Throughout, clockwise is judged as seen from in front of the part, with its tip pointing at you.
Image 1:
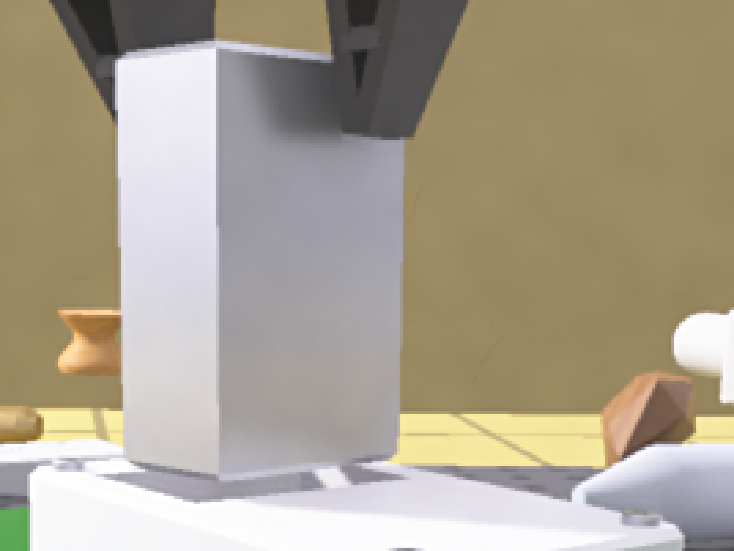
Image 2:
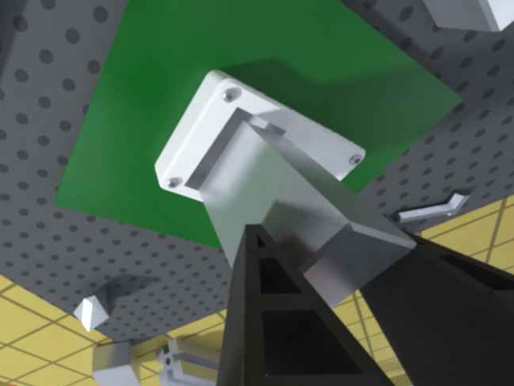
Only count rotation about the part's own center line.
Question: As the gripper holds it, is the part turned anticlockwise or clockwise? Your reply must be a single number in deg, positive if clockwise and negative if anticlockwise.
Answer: -22
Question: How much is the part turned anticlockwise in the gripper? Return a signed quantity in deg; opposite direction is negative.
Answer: 22
